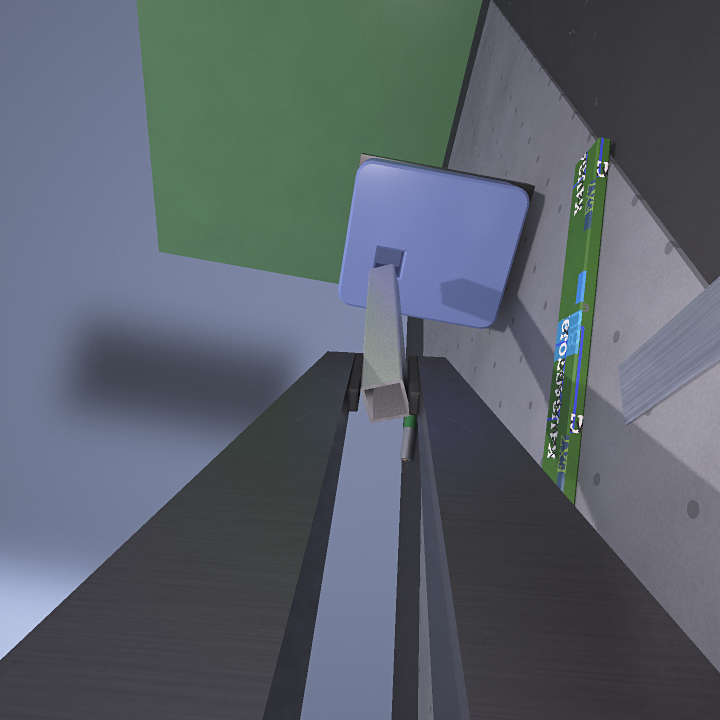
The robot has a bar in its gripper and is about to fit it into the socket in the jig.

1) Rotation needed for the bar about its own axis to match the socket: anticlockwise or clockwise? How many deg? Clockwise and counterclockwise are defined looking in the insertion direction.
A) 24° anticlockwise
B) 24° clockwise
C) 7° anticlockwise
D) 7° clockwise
B
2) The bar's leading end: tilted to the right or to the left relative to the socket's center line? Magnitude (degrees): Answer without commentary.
1° left
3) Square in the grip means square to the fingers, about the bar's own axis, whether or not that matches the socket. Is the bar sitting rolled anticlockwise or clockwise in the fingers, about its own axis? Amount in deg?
16° anticlockwise
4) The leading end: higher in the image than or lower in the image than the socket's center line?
lower
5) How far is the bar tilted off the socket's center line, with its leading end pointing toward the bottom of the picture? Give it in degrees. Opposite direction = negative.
-3
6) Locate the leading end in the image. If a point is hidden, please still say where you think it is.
(384, 278)
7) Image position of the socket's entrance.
(389, 263)
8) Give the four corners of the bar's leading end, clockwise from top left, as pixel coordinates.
(368, 269), (393, 263), (399, 287), (374, 293)
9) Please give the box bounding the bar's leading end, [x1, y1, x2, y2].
[368, 263, 399, 293]
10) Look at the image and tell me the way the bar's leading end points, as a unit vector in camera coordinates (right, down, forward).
[0.04, -0.44, 0.90]
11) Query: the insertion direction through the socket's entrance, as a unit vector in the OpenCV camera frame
[0.05, -0.40, 0.92]
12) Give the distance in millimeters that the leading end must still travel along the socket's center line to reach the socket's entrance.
Can't tell exactly when looking along the axis: probably 3 to 26 mm. A side view would settle it.
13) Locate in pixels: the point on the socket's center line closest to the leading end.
(388, 273)
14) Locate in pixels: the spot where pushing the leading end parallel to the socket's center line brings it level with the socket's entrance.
(384, 268)
